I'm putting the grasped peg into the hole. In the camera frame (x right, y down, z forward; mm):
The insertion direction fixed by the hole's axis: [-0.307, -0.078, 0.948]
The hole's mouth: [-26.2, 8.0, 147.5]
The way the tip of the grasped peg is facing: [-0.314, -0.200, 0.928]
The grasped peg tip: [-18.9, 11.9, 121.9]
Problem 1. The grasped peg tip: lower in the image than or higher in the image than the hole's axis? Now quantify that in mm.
lower, 2 mm
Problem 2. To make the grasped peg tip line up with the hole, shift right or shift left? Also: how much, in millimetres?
right, 1 mm
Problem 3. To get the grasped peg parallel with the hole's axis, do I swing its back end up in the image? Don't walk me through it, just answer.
yes
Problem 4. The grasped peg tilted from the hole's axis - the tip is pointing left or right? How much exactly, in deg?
left, 0.6°
